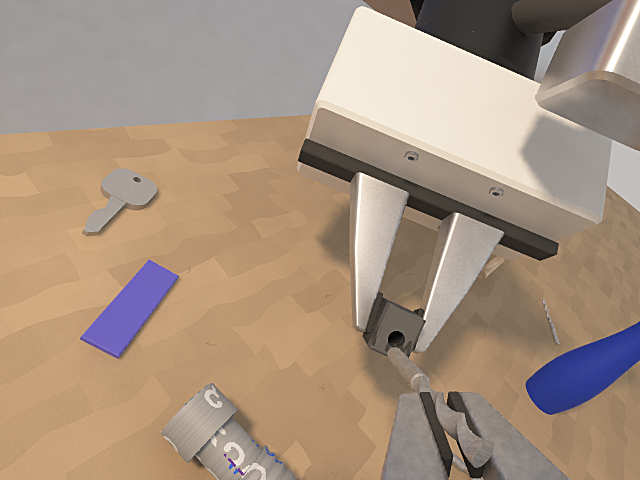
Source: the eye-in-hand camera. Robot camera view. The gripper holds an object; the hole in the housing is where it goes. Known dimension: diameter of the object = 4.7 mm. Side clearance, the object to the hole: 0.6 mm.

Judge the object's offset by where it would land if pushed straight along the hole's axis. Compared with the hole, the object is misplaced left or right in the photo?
Left
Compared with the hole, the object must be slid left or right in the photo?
Right
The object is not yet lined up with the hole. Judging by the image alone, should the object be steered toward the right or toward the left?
Toward the right
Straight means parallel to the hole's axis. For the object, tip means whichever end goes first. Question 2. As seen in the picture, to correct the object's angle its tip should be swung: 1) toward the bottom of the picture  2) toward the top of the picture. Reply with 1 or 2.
2
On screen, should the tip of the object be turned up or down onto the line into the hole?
up
